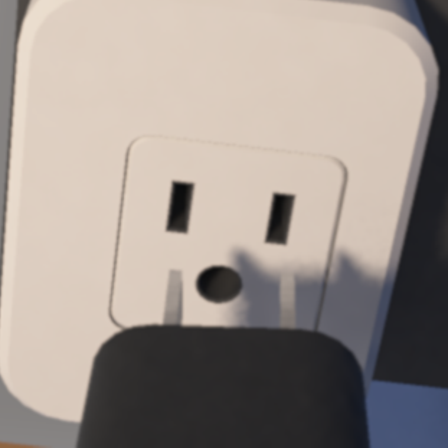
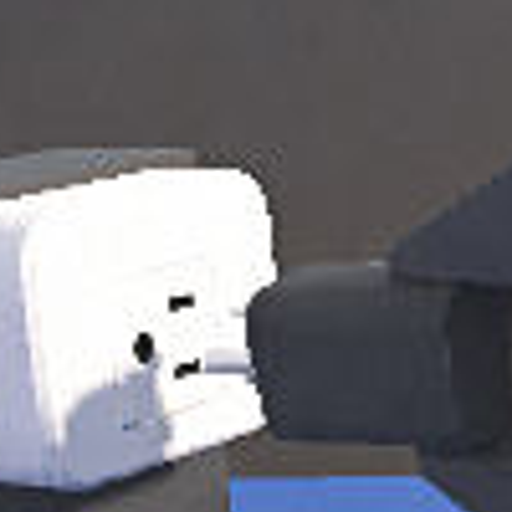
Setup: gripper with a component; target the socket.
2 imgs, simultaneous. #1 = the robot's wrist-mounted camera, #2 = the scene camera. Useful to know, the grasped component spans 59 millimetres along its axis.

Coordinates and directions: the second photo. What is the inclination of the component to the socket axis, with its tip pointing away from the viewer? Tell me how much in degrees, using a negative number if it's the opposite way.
1

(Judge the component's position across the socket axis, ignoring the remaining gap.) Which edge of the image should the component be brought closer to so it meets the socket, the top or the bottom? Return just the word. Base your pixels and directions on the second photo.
top

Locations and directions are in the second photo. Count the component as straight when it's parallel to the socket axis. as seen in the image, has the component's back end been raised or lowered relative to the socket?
it's been raised.

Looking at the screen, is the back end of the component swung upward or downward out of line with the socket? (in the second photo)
upward

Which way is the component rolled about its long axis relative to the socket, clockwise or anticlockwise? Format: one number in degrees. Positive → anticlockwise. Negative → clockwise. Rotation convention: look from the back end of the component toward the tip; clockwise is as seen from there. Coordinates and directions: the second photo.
7

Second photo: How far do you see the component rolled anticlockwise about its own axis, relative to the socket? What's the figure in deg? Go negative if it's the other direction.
7
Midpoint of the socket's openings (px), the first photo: [224, 246]
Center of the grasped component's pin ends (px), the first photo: [231, 328]
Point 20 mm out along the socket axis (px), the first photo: [224, 347]
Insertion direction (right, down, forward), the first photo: [0.04, -0.42, 0.91]
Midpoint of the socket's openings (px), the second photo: [165, 341]
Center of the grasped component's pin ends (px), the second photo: [228, 350]
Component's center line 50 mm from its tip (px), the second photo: [452, 353]
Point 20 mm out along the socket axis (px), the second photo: [248, 346]
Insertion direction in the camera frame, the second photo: [-0.81, -0.09, 0.58]
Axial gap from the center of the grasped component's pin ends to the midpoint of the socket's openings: 16 mm
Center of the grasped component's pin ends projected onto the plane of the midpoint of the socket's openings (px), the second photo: [164, 346]
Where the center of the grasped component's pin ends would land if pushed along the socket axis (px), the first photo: [230, 251]

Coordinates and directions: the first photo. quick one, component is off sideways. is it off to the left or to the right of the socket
to the right
